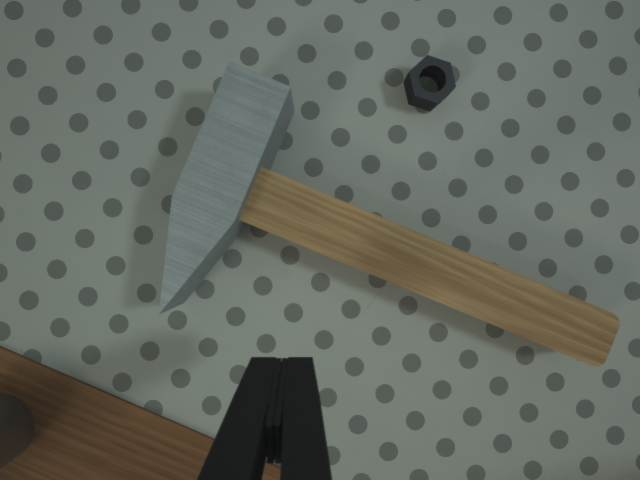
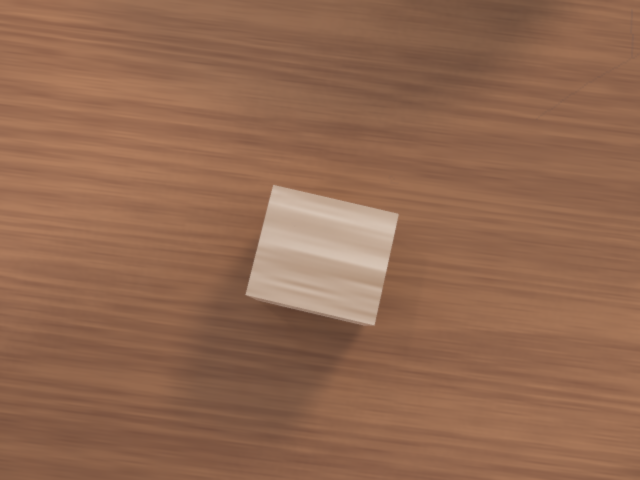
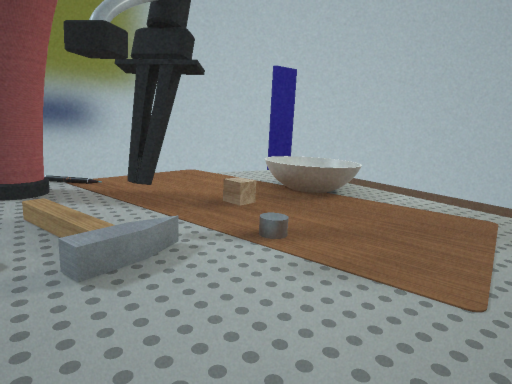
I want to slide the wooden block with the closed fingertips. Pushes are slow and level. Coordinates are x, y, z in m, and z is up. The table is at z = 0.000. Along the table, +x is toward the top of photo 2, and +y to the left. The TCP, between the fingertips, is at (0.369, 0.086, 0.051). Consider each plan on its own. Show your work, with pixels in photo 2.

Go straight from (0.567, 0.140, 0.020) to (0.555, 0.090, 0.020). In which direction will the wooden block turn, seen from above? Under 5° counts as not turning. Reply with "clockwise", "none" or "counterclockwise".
Center of mass: (322, 260)
Path: (134, 216) to (294, 253)
The line of the push goes through the center of mass.
That leaves almost no lever to turn it.
Answer: none

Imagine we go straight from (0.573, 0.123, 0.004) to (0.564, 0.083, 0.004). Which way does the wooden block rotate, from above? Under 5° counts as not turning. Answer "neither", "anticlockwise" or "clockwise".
Center of mass: (322, 260)
Path: (197, 206) to (317, 234)
Looking along the push, its line passes 0.010 m left of the center of mass.
Pushing on the left turns it clockwise.
Answer: clockwise

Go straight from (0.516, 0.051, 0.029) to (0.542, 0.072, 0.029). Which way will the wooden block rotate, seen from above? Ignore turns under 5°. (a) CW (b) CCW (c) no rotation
Center of mass: (322, 260)
Path: (430, 386) to (354, 294)
The line of the push goes through the center of mass.
That leaves almost no lever to turn it.
Answer: c
